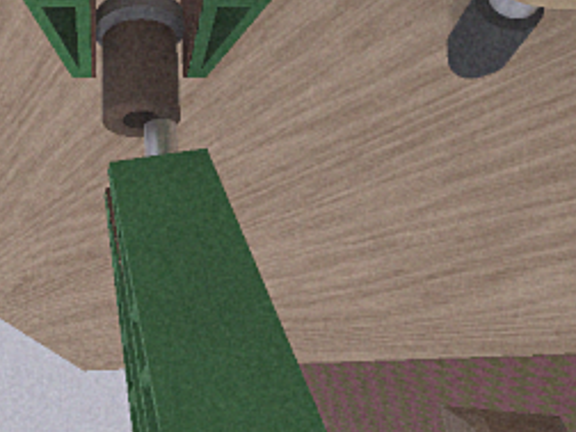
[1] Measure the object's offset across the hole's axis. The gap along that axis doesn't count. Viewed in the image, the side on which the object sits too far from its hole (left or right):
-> Right
